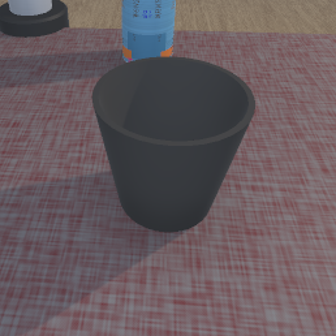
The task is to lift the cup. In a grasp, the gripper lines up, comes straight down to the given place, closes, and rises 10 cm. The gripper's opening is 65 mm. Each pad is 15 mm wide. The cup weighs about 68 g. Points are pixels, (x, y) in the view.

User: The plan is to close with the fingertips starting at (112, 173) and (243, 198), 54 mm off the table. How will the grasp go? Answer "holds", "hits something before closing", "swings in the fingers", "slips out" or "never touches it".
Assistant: hits something before closing
